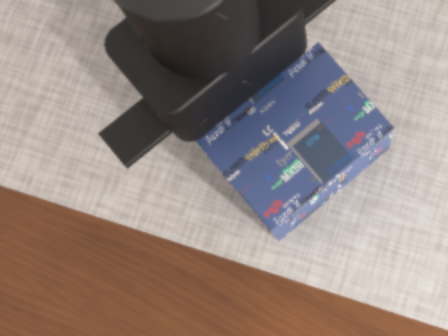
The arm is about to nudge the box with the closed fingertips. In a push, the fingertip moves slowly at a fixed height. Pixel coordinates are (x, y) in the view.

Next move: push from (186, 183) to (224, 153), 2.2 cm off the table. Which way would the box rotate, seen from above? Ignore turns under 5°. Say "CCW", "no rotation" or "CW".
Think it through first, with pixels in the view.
In the view, it goes mostly right.
The center of mass is at (297, 145).
The push's line passes above the center of mass.
Pushing right, above the center of mass, turns it clockwise.
Answer: CW
